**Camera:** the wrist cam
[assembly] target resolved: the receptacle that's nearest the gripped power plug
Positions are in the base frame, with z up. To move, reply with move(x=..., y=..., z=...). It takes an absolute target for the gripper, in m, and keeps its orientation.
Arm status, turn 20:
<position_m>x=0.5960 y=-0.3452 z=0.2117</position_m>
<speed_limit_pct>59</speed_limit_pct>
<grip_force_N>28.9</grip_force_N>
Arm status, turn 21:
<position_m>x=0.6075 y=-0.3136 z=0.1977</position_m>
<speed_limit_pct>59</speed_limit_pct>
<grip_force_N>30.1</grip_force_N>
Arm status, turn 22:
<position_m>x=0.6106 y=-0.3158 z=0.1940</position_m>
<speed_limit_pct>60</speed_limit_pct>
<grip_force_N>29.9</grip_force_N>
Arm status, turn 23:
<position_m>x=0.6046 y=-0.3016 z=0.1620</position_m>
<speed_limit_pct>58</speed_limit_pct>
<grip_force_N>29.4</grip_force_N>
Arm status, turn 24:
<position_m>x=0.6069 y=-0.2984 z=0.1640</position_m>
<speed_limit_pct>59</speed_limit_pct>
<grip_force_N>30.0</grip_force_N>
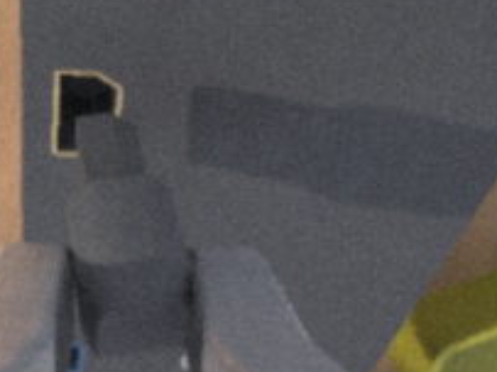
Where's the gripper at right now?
x=0.6069 y=-0.2984 z=0.1640
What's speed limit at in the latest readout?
59%
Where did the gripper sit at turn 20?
x=0.5960 y=-0.3452 z=0.2117
